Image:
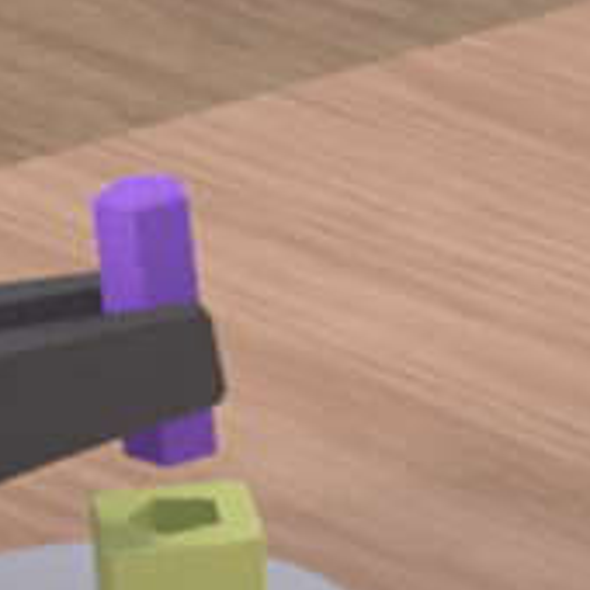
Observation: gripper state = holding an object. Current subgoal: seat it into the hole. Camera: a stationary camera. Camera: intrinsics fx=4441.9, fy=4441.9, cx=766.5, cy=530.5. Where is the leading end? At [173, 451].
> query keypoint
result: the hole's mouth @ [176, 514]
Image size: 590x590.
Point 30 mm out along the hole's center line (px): [165, 320]
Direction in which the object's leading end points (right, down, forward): [0.06, 0.91, 0.42]
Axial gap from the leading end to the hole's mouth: 10.6 mm
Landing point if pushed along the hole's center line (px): [177, 519]
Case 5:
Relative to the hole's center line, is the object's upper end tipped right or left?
Left
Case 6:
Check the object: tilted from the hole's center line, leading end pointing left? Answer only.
No
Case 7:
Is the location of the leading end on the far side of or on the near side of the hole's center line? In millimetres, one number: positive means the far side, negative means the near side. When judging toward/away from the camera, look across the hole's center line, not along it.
-1.5
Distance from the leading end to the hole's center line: 1.5 mm
